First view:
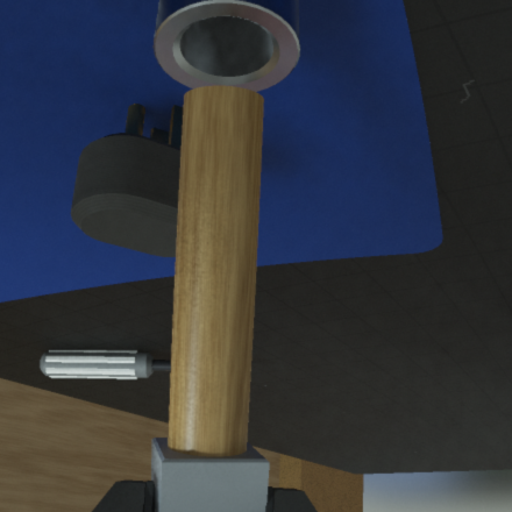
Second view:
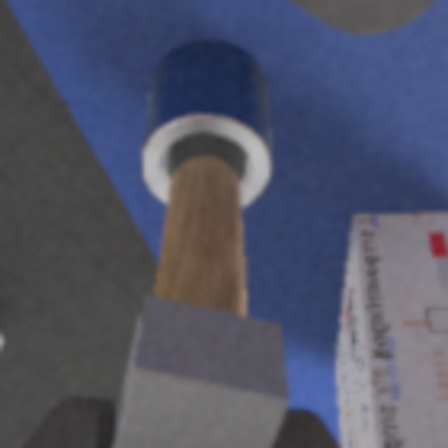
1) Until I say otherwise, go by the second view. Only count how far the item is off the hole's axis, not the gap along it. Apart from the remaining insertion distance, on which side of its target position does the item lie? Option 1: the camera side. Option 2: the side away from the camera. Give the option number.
1
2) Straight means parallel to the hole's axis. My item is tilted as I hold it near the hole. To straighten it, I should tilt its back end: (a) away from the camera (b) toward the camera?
a
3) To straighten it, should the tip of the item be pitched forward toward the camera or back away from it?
The tip should be pitched forward toward the camera.
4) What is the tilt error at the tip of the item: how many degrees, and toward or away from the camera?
20.5° away from the camera
